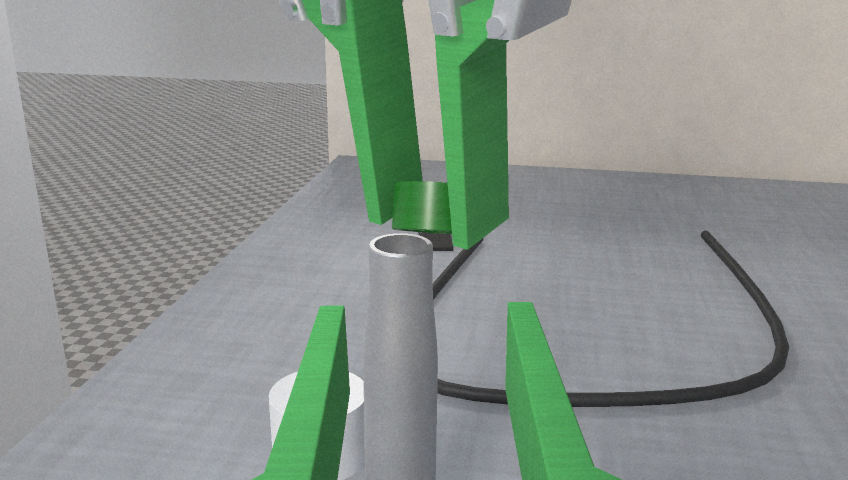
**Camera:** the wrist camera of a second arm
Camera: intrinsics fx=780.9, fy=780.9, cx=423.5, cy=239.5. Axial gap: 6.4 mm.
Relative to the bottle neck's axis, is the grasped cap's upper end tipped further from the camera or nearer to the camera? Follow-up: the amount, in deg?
Further, 22°

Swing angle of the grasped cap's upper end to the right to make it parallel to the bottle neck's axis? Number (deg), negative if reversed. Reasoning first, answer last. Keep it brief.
Leading end at (435, 232)
10 mm back along its center line: (437, 197)
If it were straight, that would be at (436, 199)
The difference has a component of 1.8 px to the right
At about 3.49 px/mm, that's 1.8 / 3.49 = 0.5 mm
Its upper end leans asin(0.5 / 10) = 3° that way, so its leading end points to the left
=> -3

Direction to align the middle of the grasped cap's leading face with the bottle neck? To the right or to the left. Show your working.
Leading end at (435, 232), bottle neck at (400, 244)
Gap along the axis ≈ 6.4 mm
Pushed straight on, it lands at (435, 252)
Its miss has a component of 34.7 px to the right
Scale that way ≈ 3.39 px/mm
Offset = 34.7 / 3.39 = 10.2 mm
=> Left

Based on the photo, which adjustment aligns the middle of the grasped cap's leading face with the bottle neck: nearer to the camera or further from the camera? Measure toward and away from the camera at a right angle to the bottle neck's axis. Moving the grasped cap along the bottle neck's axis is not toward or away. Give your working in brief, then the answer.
Leading end at (435, 232), bottle neck at (400, 244)
Gap along the axis ≈ 6.4 mm
Pushed straight on, it lands at (435, 252)
Its miss has a component of 8.3 px nearer to the camera
Scale that way ≈ 1.23 px/mm
Offset = 8.3 / 1.23 = 6.7 mm
=> Further

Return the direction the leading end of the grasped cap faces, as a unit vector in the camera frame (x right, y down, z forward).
[-0.06, 1.00, -0.02]

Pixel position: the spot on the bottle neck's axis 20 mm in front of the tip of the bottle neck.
(400, 179)

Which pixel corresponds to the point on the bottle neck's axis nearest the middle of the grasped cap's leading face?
(400, 224)
